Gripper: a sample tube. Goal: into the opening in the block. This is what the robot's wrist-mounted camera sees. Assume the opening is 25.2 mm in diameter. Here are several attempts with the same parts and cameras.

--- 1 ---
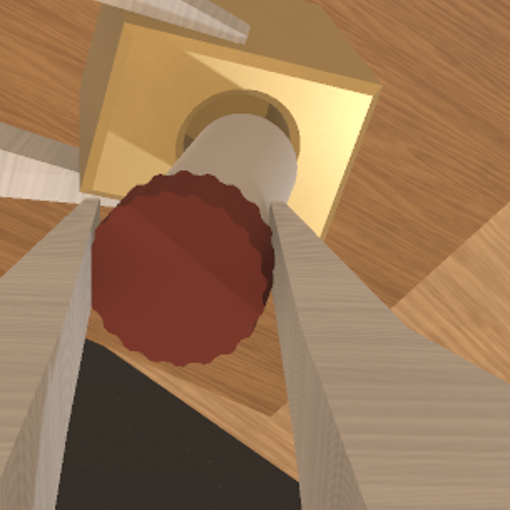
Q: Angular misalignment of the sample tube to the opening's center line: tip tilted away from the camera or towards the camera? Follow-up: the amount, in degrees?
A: 14 deg away

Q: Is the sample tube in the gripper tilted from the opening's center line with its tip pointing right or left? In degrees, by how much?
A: 14 deg right
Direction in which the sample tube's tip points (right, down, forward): [0.22, -0.29, 0.93]

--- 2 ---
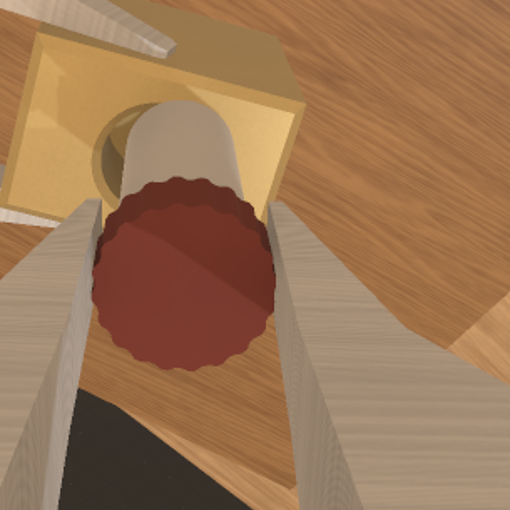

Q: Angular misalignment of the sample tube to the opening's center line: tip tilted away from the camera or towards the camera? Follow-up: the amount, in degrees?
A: 0 deg

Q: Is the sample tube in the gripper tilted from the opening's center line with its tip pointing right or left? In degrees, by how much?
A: 0 deg
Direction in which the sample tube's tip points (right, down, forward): [-0.02, -0.36, 0.93]

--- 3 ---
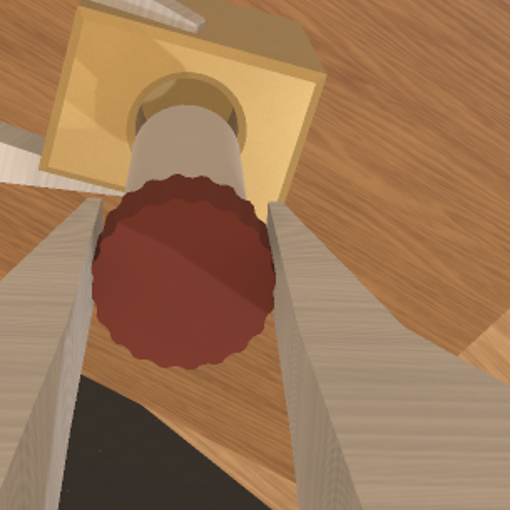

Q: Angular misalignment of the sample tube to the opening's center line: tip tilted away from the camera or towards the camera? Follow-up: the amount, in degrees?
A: 0 deg

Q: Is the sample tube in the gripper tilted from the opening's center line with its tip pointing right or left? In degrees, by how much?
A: 0 deg
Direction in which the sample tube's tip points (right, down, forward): [0.01, -0.33, 0.94]

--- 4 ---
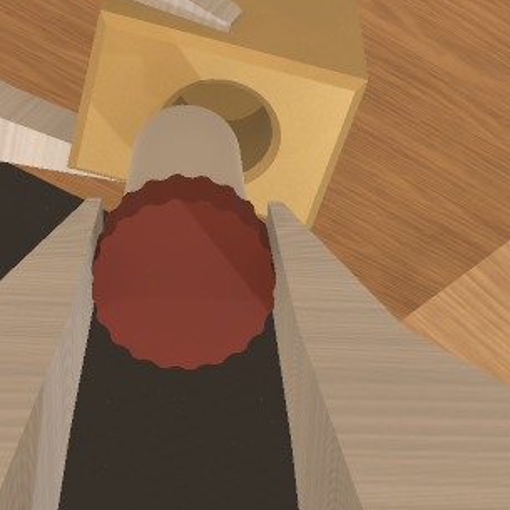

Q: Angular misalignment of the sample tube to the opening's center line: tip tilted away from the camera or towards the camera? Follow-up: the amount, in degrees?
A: 13 deg away

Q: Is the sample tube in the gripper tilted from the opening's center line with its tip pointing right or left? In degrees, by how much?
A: 3 deg left
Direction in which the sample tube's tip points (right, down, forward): [0.01, -0.33, 0.94]

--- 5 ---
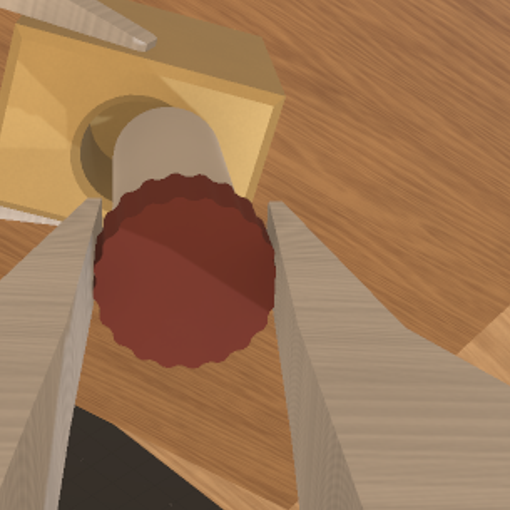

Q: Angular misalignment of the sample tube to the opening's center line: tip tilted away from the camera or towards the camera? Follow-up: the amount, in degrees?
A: 1 deg away

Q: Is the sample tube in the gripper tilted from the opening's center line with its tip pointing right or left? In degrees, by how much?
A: 3 deg left
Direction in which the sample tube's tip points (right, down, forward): [-0.06, -0.32, 0.94]
